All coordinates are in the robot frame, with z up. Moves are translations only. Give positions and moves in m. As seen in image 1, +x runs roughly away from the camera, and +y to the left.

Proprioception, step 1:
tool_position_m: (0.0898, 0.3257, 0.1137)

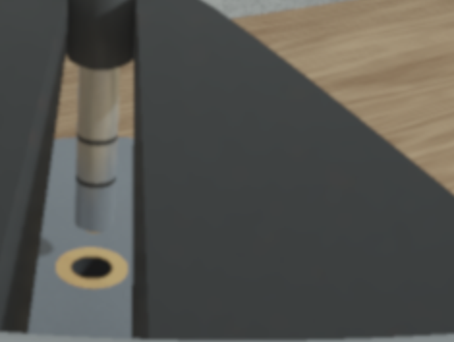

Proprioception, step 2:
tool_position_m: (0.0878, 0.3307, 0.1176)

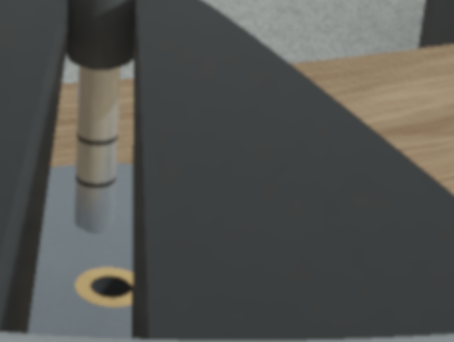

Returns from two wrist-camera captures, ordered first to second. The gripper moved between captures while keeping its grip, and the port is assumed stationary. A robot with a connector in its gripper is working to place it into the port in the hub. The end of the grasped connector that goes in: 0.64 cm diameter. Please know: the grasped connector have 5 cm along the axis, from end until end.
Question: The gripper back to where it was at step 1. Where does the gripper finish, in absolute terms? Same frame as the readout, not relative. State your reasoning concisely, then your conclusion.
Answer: Now at (0.0878, 0.3307, 0.1176)
Move by (0.0020, -0.0050, -0.0039)
x: 0.0878 + 0.0020 = 0.0898
y: 0.3307 - 0.0050 = 0.3257
z: 0.1176 - 0.0039 = 0.1137
Answer: (0.0898, 0.3257, 0.1137)

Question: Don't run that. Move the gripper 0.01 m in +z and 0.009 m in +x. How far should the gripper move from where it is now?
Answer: (0.0090, 0.0000, 0.0100)
